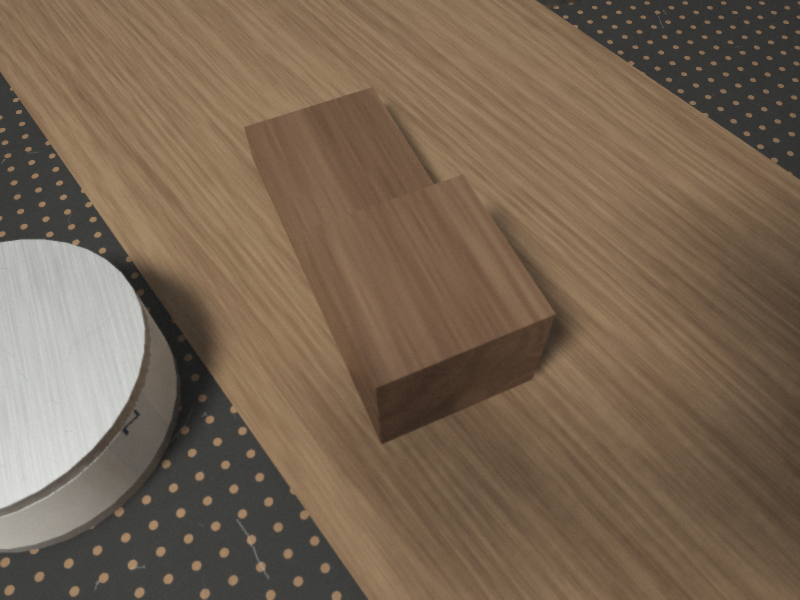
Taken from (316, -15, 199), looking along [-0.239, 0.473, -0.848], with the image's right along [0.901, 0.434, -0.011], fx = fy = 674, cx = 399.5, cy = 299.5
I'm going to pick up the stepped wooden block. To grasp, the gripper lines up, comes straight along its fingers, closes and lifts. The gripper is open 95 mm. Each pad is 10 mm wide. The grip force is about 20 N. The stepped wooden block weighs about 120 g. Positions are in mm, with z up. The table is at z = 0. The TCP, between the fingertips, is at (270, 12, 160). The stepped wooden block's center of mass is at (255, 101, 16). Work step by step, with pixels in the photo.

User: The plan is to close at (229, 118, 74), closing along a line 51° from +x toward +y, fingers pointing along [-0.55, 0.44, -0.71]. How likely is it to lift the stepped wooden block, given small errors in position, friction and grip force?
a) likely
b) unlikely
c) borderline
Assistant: Open fingertips: (165, 116) and (478, 16)
Their height above the table: 74 mm
Way in: clear.
Between the pads: nothing. They close 41 mm to the side of it.
Answer: b
